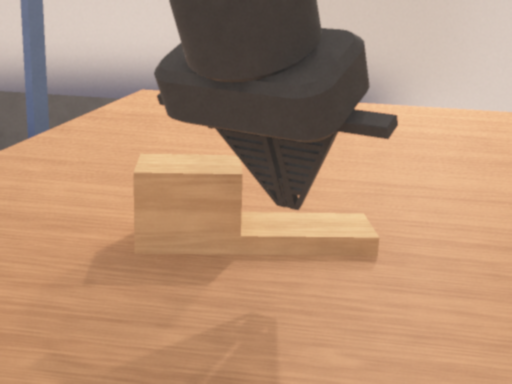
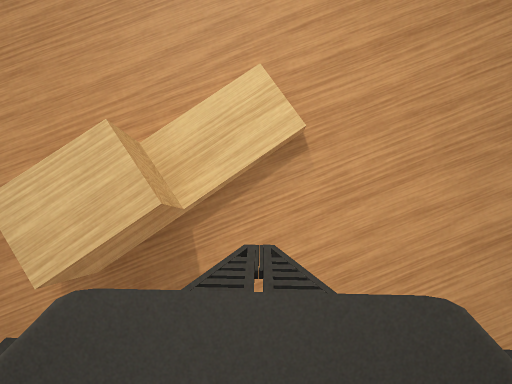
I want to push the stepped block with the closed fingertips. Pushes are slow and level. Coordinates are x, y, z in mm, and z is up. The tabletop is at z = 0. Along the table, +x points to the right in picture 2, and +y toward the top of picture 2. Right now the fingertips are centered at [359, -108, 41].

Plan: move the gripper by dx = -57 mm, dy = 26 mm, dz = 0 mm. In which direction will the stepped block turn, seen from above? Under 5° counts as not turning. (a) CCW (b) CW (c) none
c
